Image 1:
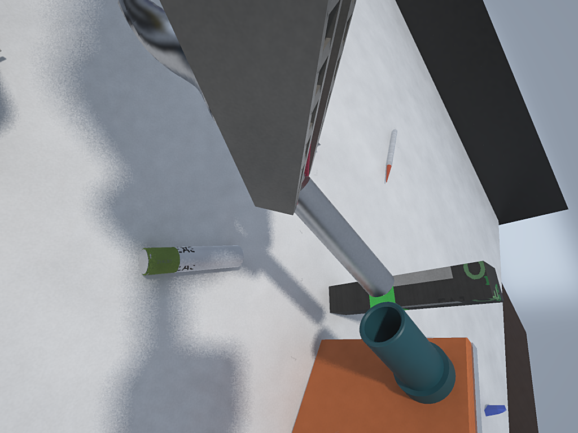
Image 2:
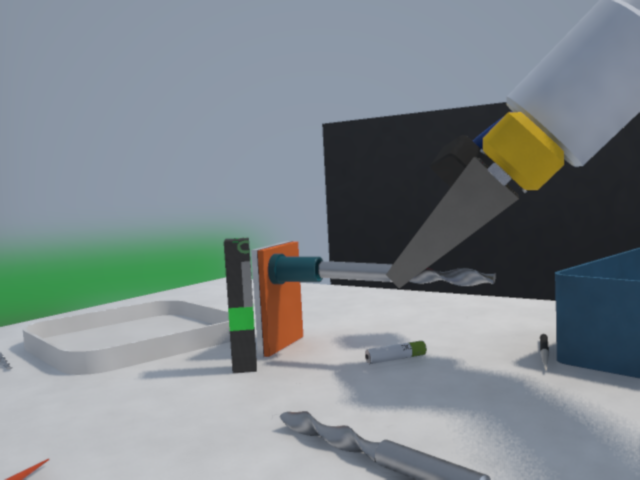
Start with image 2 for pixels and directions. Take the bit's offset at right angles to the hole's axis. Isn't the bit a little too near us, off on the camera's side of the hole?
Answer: Yes
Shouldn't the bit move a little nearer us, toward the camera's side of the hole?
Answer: No
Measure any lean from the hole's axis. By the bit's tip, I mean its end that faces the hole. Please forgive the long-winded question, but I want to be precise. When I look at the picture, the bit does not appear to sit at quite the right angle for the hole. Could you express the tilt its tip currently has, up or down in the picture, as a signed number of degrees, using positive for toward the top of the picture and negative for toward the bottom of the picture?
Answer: +2°
